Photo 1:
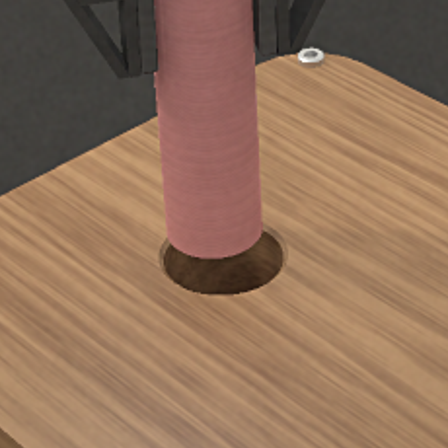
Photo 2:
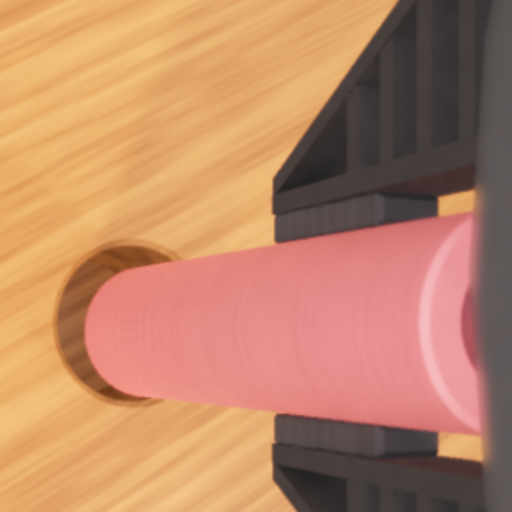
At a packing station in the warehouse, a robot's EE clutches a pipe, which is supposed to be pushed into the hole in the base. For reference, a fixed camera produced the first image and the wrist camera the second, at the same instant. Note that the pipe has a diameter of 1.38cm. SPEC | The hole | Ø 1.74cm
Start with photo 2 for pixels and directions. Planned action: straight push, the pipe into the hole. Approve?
Yes. It's lined up and straight, so slide it straight in.
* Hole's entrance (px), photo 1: (223, 254)
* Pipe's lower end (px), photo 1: (214, 228)
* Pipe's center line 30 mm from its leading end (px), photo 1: (203, 48)
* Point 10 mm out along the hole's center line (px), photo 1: (220, 197)
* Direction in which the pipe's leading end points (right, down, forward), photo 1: [0.06, 0.88, 0.48]
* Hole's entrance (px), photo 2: (134, 323)
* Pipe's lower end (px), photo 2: (146, 331)
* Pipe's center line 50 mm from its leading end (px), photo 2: (426, 325)
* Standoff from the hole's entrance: 4.5 mm
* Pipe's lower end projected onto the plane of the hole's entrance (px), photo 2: (131, 332)
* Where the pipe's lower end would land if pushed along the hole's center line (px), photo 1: (215, 254)
